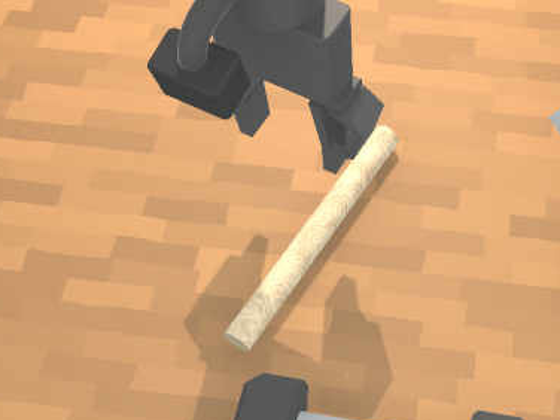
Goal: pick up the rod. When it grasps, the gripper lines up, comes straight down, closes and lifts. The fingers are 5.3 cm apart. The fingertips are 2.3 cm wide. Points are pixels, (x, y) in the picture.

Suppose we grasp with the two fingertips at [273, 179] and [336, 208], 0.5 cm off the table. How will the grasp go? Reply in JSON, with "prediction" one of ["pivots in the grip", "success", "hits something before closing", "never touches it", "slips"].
{"prediction": "hits something before closing"}
